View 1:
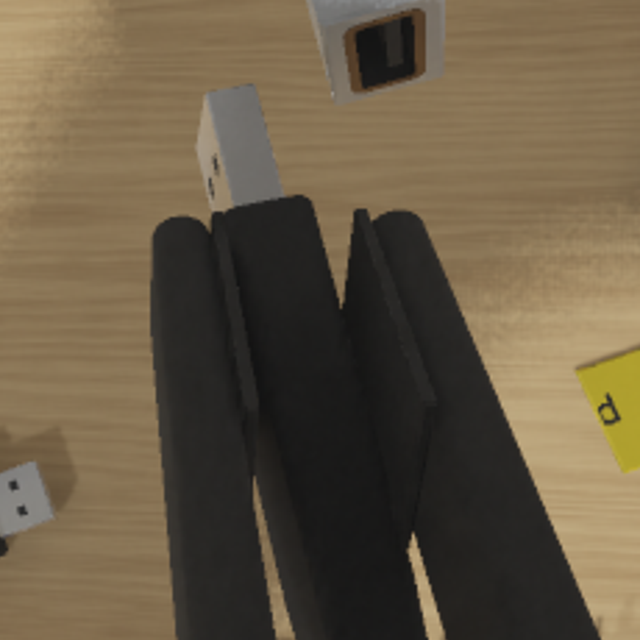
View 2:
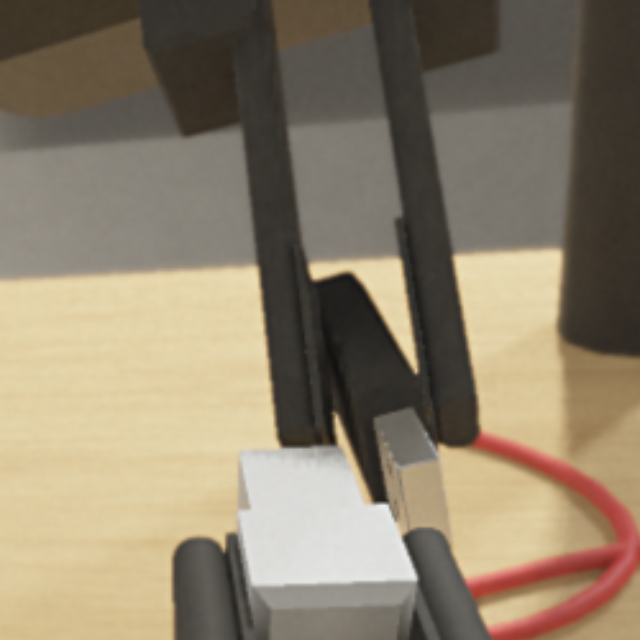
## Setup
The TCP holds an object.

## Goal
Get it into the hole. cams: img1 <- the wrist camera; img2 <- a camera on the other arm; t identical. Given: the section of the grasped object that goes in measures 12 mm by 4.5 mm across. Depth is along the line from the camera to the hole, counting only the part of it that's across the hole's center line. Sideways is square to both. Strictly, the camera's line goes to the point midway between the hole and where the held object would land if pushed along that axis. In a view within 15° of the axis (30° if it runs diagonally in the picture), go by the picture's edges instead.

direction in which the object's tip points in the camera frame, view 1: [-0.18, -0.93, 0.32]
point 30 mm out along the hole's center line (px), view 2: [254, 397]
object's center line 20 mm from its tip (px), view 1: [275, 320]
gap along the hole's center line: 1.4 mm

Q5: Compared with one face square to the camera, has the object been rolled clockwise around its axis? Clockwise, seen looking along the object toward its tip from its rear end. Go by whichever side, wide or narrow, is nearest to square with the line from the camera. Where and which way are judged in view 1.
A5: yes

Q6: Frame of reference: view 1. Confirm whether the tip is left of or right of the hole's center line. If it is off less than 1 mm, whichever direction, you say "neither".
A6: left

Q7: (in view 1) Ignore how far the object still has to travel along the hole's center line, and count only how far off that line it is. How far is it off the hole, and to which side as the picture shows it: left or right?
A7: 15.2 mm to the left
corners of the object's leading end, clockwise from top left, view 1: [204, 90], [255, 81], [240, 138], [195, 147]
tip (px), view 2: [426, 510]

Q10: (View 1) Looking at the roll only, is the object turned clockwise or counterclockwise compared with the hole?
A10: clockwise

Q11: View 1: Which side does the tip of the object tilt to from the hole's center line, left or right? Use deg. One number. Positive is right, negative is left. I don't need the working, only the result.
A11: -1
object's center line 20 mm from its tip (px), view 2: [385, 424]
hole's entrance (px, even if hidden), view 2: [285, 521]
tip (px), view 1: [223, 115]
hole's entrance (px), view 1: [386, 53]
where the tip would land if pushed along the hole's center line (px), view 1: [220, 102]

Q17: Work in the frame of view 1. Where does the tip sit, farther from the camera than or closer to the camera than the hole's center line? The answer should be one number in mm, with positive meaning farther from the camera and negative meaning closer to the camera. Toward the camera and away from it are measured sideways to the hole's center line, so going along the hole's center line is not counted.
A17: +0.1
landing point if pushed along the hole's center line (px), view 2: [429, 517]
